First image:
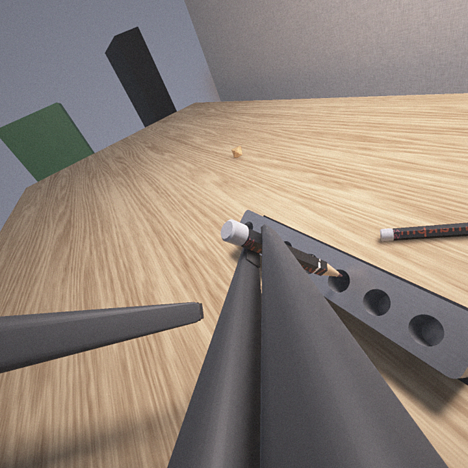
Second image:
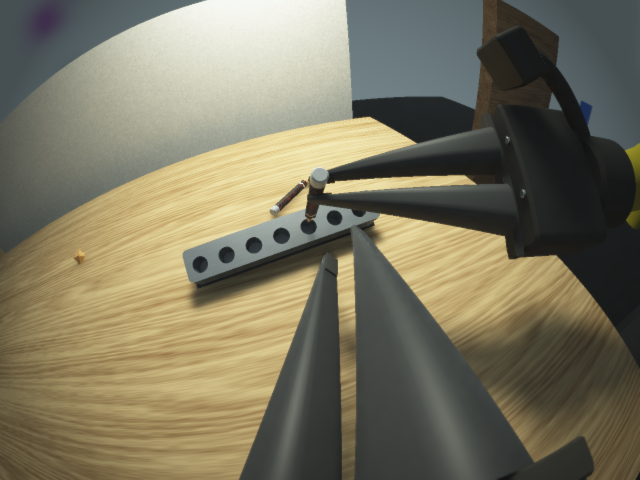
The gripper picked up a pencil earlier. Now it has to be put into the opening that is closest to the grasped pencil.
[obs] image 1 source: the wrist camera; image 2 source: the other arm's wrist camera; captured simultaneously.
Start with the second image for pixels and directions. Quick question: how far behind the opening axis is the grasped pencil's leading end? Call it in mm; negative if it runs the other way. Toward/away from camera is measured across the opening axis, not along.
4
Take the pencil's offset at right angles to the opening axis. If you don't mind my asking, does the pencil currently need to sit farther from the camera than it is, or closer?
closer
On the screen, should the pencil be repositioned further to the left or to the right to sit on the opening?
It should be repositioned further to the right.
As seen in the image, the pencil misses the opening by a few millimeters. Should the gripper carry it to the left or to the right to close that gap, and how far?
To the right, 2 mm
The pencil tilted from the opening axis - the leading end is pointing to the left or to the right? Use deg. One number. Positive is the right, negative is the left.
2
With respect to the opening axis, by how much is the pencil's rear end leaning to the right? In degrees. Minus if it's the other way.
-2
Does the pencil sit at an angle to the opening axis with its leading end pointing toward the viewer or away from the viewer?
away
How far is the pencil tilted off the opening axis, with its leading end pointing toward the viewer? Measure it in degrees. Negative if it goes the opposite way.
-2
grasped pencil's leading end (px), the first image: (341, 276)
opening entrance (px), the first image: (338, 280)
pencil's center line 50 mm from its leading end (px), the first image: (292, 256)
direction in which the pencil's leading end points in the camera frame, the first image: [0.76, 0.30, 0.58]
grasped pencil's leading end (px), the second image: (308, 221)
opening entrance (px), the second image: (308, 226)
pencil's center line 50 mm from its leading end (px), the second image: (313, 202)
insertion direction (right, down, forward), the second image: [-0.15, 0.23, 0.96]
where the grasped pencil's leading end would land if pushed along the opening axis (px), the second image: (308, 222)
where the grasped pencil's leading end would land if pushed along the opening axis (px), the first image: (342, 276)
